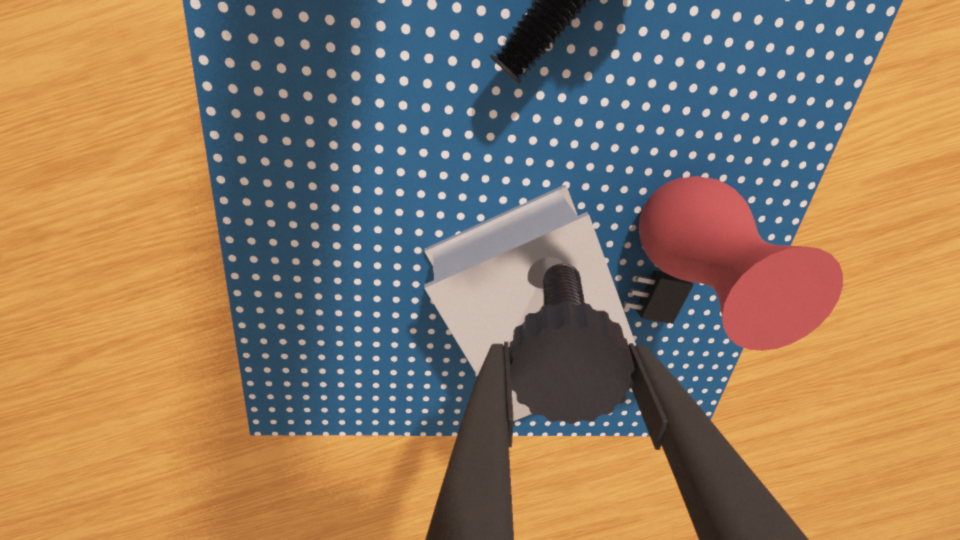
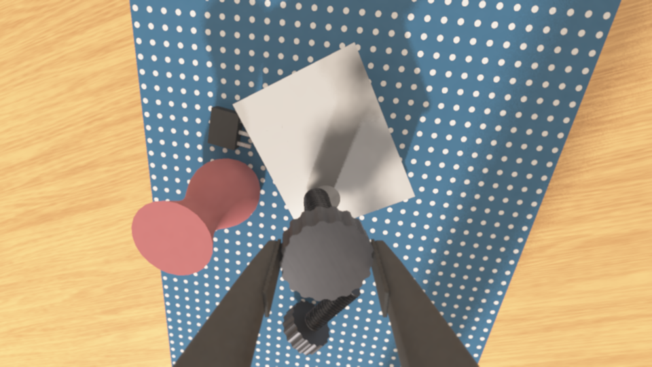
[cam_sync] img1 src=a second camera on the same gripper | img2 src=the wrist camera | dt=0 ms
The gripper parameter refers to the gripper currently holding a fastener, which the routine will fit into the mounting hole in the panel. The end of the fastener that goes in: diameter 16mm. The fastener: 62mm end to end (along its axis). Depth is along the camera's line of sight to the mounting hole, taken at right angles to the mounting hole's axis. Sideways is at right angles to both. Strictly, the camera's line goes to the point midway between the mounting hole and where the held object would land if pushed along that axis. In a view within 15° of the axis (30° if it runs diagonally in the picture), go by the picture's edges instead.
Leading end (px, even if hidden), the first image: [561, 279]
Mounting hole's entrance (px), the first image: [547, 275]
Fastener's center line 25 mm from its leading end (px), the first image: [564, 311]
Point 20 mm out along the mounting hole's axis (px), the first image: [558, 300]
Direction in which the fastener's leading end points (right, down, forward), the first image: [0.11, -0.46, 0.88]
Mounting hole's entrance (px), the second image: [326, 198]
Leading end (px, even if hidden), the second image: [316, 199]
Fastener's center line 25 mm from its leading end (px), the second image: [319, 219]
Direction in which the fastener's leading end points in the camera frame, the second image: [-0.10, -0.36, 0.93]
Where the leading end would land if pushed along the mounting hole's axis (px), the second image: [317, 197]
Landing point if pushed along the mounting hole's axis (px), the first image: [560, 275]
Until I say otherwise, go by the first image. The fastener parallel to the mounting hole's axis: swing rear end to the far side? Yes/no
Yes
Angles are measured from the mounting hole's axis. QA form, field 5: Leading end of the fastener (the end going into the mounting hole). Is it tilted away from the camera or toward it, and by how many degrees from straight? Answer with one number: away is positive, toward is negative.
6°
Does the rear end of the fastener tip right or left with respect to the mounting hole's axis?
Left
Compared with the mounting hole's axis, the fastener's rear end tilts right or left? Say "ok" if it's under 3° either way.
Left
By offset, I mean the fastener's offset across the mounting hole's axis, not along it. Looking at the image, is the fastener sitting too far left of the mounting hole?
No
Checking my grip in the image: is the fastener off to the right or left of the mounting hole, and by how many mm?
Right, 4.7 mm
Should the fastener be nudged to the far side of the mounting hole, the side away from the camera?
No
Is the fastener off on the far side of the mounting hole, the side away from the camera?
Yes
